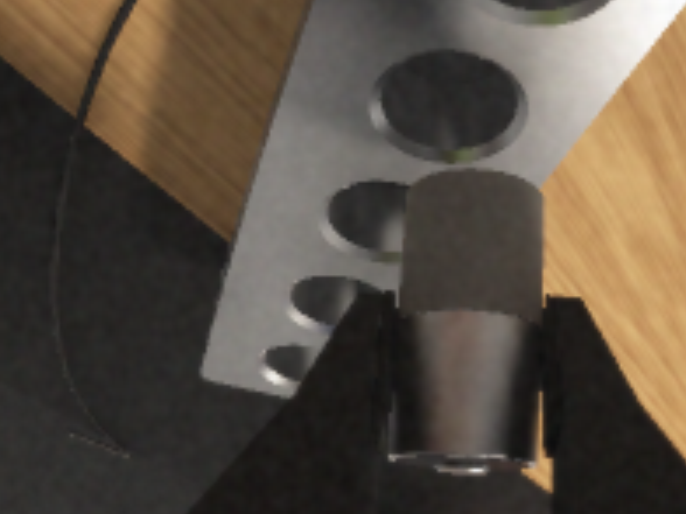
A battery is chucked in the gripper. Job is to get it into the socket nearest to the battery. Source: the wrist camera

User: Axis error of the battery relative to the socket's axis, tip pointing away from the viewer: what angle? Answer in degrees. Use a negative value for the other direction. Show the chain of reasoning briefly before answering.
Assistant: If it were straight, the battery would be seen about 50° from end-on
It's seen about 66° from end-on
Its tail end leans 66 - 50 = 16° away from the viewer, so its tip points toward the viewer
Final answer: -16
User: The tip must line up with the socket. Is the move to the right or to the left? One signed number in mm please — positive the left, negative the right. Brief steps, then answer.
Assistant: Tip at x=475, y=197, socket at x=448, y=110
Gap along the axis ≈ 14.0 mm
Pushed straight in, it lands at x=476, y=144
Its miss has a component of 29.6 px to the right
Scale that way ≈ 5.13 px/mm
Offset = 29.6 / 5.13 = 5.8 mm
Final answer: 5.8
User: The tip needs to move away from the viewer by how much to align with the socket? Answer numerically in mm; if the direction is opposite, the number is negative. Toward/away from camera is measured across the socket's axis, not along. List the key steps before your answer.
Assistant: Tip at x=475, y=197, socket at x=448, y=110
Gap along the axis ≈ 14.0 mm
Pushed straight in, it lands at x=476, y=144
Its miss has a component of 32.8 px away from the viewer
Scale that way ≈ 3.58 px/mm
Offset = 32.8 / 3.58 = 9.2 mm
Final answer: -9.2
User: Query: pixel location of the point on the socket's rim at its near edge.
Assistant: x=449, y=58
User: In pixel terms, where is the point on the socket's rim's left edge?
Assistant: x=379, y=108
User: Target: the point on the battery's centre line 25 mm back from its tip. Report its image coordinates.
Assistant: x=469, y=324
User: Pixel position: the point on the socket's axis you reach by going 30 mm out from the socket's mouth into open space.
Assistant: x=441, y=233
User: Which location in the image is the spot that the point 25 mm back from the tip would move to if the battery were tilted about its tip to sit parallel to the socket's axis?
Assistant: x=472, y=309
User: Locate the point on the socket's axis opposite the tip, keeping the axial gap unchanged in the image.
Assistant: x=445, y=163
